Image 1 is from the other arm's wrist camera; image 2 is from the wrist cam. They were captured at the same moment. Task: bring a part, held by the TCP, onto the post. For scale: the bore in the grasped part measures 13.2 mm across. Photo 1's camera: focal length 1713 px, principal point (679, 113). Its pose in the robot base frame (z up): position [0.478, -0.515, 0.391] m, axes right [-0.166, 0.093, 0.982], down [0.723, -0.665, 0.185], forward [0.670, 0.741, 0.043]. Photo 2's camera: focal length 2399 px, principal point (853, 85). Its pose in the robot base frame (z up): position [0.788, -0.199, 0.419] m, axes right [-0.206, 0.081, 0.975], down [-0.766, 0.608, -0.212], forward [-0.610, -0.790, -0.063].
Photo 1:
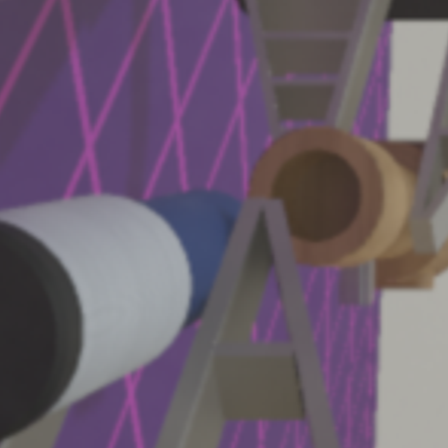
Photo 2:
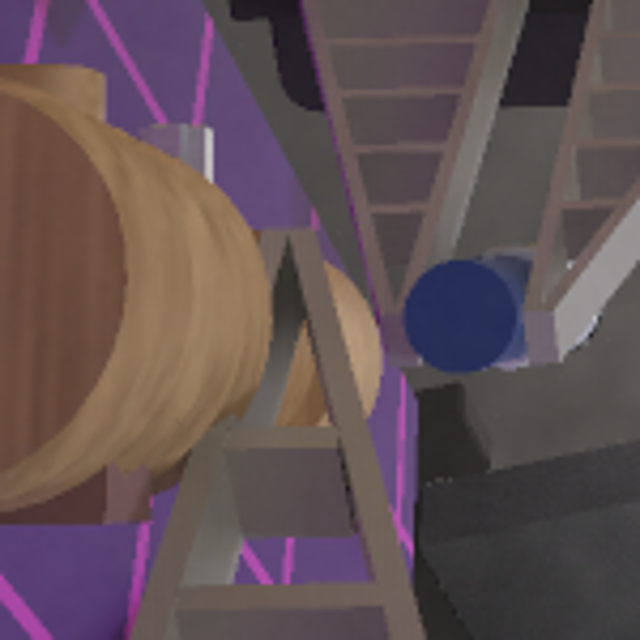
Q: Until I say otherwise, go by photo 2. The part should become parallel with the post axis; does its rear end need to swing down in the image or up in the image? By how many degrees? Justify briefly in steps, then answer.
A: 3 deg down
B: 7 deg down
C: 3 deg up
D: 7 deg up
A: Leading end at (262, 365)
50 mm back along its center line: (64, 319)
If it were straight, that would be at (35, 413)
The difference has a component of 94.2 px up in the image
At about 16.13 px/mm, that's 94.2 / 16.13 = 5.8 mm
Its rear end leans asin(5.8 / 50) = 7° that way, so its leading end points down in the image
So: B
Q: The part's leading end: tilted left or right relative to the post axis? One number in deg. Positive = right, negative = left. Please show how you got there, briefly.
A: Leading end at (262, 365)
50 mm back along its center line: (64, 319)
If it were straight, that would be at (35, 413)
The difference has a component of 24.7 px right
At about 15.85 px/mm, that's 24.7 / 15.85 = 1.6 mm
Its rear end leans asin(1.6 / 50) = 2° that way, so its leading end points left
So: -2
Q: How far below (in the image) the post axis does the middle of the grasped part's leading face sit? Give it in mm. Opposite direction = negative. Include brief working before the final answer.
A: Leading end at (262, 365), post at (459, 316)
Gap along the axis ≈ 68.2 mm
Pushed straight on, it lands at (434, 329)
Its miss has a component of 12.7 px down in the image
Scale that way ≈ 9.02 px/mm
Offset = 12.7 / 9.02 = 1.4 mm
So: +1.4
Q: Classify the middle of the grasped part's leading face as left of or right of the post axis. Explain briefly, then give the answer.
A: Leading end at (262, 365), post at (459, 316)
Gap along the axis ≈ 68.2 mm
Pushed straight on, it lands at (434, 329)
Its miss has a component of 25.2 px left
Scale that way ≈ 8.92 px/mm
Offset = 25.2 / 8.92 = 2.8 mm
So: Left
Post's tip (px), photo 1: (203, 250)
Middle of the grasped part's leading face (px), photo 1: (316, 195)
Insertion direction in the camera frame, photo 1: [0.00, 0.01, -1.00]
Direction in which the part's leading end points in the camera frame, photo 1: [-0.03, -0.10, -0.99]
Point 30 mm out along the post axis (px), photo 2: (399, 328)
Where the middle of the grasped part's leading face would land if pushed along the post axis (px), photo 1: (175, 237)
